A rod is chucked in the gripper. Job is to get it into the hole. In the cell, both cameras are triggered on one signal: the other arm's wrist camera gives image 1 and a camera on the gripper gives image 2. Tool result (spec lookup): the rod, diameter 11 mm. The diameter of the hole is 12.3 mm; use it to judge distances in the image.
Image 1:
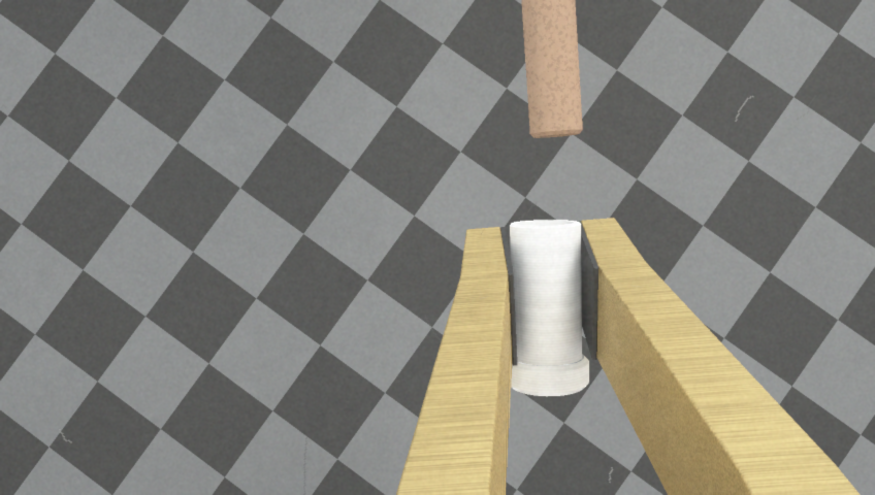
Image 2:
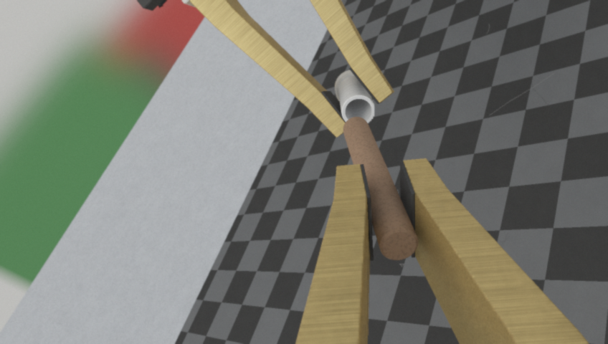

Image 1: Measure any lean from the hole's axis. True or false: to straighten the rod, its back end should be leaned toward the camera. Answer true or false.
true

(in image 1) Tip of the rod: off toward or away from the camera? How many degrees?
Toward, 2°

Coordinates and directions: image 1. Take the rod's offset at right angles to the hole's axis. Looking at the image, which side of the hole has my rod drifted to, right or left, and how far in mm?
Right, 2.6 mm

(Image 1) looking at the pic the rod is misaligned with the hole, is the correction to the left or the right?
to the left

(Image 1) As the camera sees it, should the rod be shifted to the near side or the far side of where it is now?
the far side

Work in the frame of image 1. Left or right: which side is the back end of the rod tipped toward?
Left

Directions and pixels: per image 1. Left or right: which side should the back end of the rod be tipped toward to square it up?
Right

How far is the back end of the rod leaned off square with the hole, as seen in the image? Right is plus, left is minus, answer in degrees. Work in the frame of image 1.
-3°
